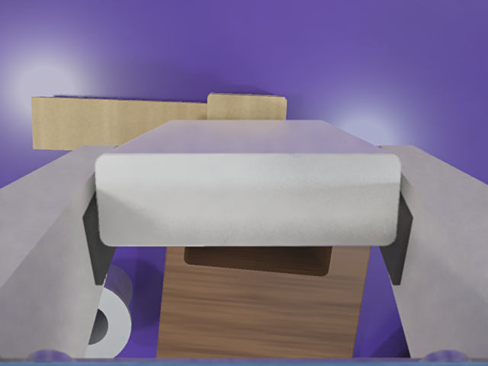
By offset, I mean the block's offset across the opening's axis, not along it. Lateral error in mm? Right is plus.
-4.5 mm
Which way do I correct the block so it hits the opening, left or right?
right
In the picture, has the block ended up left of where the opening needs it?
Yes
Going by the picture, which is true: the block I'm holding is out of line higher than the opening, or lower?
higher
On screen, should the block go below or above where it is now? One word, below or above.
below
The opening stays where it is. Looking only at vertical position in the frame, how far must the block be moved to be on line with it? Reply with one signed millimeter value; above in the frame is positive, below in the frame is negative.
-33.6 mm
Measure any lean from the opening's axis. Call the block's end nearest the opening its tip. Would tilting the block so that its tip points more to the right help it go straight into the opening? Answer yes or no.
no
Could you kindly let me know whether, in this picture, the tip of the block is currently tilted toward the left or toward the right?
The tip is tilted toward the right.
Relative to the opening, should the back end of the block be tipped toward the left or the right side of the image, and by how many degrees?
Toward the right side, 3.6 degrees
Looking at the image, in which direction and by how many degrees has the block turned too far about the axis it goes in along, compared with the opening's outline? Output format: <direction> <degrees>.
counterclockwise 6.8
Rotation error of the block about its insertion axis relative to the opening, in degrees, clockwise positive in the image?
-6.8
